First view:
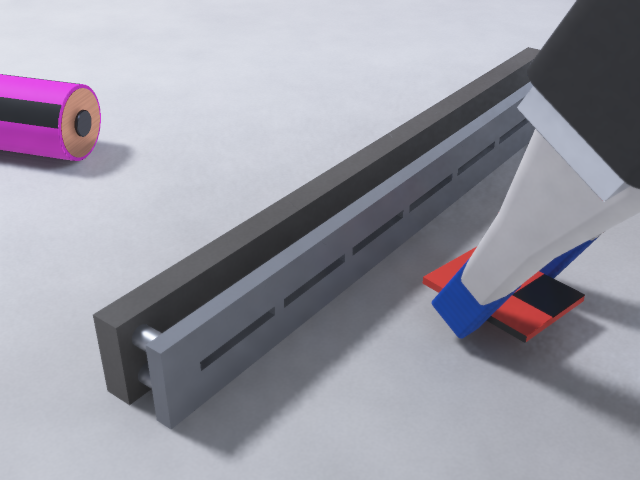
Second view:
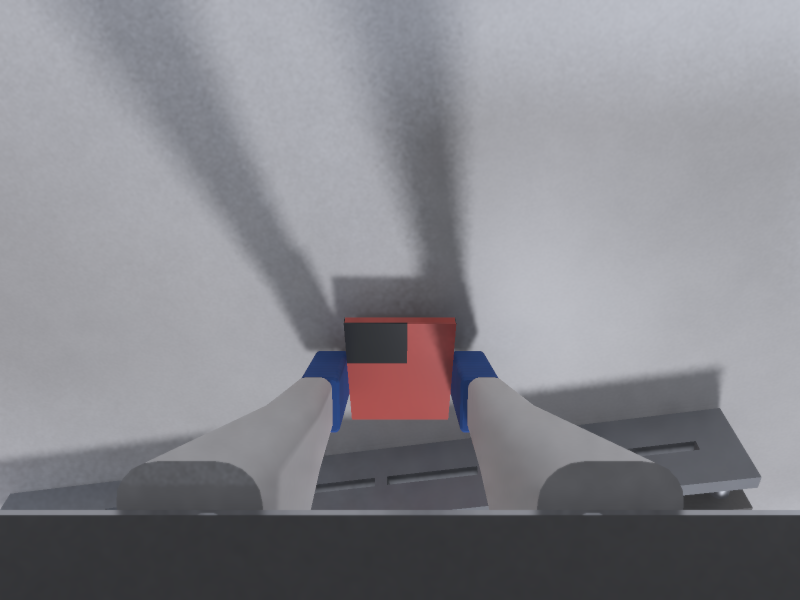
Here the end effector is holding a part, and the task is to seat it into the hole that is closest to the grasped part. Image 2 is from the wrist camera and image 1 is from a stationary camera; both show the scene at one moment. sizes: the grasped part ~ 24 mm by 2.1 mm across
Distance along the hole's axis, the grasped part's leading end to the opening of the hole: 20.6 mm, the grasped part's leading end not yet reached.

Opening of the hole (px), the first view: (378, 232)
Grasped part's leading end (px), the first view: (453, 262)
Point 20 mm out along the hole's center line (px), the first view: (443, 257)
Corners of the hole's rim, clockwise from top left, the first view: (352, 247), (403, 209), (402, 217), (352, 256)
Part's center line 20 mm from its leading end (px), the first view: (515, 295)
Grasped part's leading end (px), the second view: (400, 416)
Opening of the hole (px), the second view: (431, 475)
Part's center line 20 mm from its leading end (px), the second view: (400, 360)
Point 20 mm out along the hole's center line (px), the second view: (419, 428)
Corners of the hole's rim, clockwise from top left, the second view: (387, 476), (477, 466), (478, 474), (387, 484)
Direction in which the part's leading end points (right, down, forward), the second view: [0.00, 0.78, 0.62]
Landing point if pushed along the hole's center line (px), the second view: (414, 465)
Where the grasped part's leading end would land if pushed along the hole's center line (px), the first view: (387, 236)
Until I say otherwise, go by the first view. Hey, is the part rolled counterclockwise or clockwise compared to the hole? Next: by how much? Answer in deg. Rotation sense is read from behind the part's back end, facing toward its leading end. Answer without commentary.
0°
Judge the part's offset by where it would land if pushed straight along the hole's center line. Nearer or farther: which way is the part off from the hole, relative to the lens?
Farther
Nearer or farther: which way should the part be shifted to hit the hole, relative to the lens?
Nearer
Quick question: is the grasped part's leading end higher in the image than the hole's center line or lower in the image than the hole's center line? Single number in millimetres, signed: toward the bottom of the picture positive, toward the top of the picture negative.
0.3
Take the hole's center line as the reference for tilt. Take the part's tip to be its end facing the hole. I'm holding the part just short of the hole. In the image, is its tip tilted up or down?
Up
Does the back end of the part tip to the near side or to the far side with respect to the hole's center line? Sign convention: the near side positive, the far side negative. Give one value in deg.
9
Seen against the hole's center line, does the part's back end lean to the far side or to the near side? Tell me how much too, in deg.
9° to the near side
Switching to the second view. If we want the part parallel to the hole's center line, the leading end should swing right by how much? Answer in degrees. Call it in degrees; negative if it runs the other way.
11
